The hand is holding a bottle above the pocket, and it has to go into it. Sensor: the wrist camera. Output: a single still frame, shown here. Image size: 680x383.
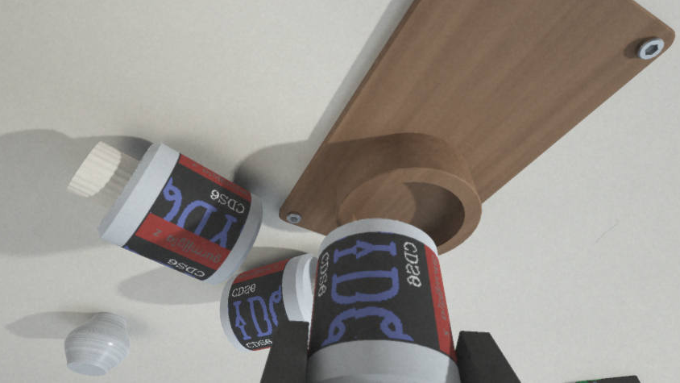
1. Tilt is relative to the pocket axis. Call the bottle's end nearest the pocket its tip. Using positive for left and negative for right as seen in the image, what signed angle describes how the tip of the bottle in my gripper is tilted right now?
-2°

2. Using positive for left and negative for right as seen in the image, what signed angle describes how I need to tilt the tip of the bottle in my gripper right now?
2°

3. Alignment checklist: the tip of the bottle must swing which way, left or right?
left

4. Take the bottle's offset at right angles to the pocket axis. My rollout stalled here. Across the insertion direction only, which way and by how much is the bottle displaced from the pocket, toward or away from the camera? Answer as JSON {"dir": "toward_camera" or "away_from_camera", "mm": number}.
{"dir": "toward_camera", "mm": 2.3}

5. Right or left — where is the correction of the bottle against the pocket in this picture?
Right

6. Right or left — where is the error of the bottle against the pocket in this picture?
Left
